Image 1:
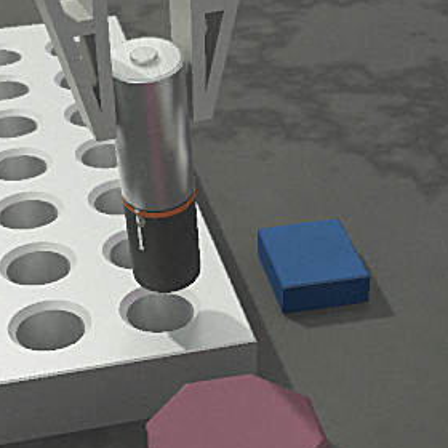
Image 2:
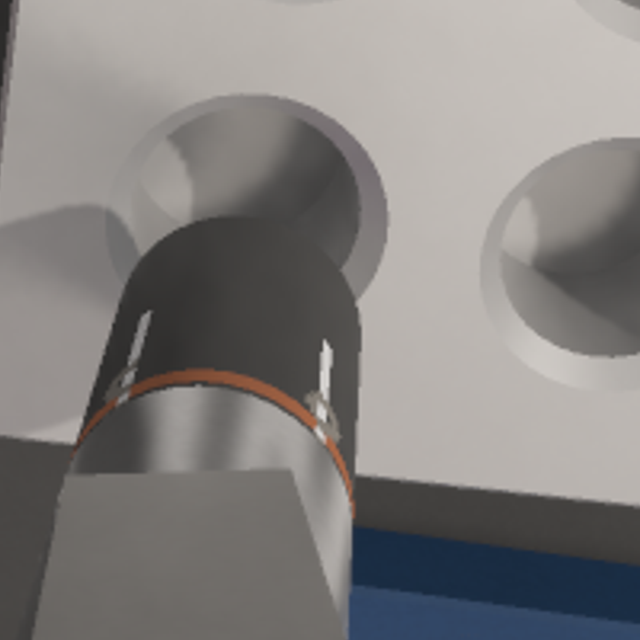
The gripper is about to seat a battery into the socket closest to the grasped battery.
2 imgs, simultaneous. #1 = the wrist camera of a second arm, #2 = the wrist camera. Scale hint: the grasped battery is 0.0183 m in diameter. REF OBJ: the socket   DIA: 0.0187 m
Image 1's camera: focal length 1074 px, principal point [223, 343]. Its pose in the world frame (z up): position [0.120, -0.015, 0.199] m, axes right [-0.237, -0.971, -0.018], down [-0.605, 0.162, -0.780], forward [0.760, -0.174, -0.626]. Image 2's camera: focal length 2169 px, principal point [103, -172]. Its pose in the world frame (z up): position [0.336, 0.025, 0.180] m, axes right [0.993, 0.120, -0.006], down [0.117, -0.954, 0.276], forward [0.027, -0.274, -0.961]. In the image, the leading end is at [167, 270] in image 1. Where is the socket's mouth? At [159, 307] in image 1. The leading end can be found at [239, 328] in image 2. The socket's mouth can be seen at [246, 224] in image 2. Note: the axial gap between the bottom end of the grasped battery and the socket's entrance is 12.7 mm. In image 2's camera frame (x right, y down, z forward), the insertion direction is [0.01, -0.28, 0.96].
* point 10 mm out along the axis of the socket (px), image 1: [157, 277]
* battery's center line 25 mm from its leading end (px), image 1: [159, 197]
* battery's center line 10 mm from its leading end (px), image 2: [228, 388]
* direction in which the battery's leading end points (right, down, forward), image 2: [0.14, -0.20, 0.97]
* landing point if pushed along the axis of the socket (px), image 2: [230, 250]
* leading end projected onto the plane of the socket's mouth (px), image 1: [169, 307]

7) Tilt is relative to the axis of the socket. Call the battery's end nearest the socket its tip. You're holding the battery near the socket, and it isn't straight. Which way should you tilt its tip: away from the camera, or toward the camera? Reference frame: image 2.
toward

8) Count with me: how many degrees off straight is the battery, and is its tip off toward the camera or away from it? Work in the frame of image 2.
5 degrees, away from the camera.

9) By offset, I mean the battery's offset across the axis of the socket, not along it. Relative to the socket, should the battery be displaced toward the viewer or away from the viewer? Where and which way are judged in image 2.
Toward the viewer

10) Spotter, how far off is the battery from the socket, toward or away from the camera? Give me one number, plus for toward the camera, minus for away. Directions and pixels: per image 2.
-2 mm

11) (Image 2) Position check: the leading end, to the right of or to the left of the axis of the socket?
left

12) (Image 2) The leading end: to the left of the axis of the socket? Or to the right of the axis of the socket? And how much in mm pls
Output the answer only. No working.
2 mm left

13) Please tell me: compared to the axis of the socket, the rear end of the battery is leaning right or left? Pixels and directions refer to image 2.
left

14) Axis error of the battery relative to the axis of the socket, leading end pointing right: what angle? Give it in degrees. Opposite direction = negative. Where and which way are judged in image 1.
+2

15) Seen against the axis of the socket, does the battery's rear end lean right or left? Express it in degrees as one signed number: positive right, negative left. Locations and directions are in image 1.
-2
